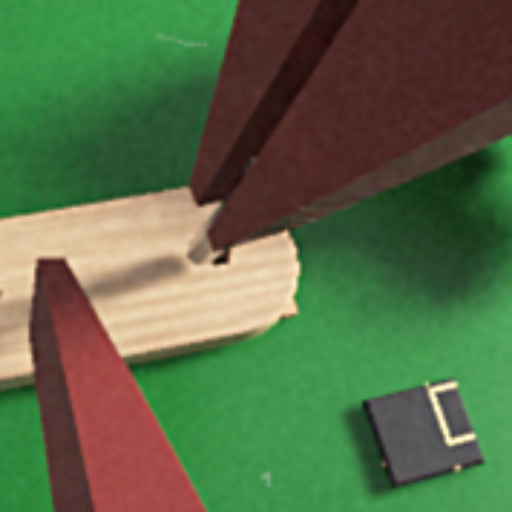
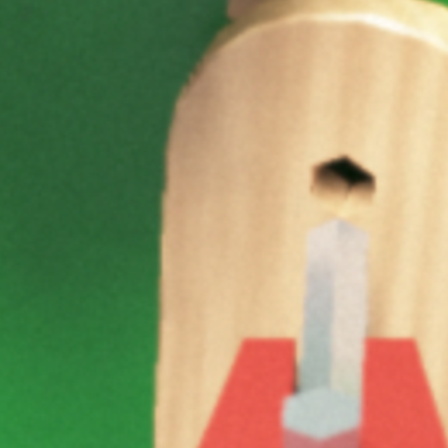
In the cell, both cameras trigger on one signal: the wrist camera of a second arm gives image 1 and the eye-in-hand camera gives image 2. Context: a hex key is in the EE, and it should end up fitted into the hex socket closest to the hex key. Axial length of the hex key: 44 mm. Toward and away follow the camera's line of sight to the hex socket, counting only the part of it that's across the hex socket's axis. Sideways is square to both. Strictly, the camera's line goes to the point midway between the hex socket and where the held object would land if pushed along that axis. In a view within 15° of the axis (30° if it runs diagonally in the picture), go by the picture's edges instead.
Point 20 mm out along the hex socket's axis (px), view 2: (289, 325)

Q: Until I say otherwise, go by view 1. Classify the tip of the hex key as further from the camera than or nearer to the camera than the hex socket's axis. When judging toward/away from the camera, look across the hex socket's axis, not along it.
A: Nearer

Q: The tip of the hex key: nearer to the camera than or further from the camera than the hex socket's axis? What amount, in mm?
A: Nearer, 3.0 mm
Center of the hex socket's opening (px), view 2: (343, 186)
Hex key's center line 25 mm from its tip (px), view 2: (330, 434)
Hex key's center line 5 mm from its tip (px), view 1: (207, 244)

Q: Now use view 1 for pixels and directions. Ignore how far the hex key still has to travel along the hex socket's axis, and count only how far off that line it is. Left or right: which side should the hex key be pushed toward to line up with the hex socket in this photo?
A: right

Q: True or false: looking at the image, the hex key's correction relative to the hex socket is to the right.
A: True
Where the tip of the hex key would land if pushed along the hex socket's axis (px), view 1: (197, 258)

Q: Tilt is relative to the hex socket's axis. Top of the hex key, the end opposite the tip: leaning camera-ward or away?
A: Camera-ward

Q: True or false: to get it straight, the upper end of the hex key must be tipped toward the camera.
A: False
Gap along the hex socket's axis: 2.1 mm

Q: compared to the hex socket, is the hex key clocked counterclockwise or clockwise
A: counterclockwise

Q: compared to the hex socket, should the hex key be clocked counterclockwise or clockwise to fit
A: clockwise
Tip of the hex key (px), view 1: (199, 253)
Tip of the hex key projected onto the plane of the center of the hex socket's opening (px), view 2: (343, 230)

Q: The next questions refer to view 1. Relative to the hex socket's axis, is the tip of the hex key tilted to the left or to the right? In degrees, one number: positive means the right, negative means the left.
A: -7

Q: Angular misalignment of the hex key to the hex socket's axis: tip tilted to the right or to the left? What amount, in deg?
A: Left, 7 deg
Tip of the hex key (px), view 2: (338, 244)
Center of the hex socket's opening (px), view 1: (217, 252)
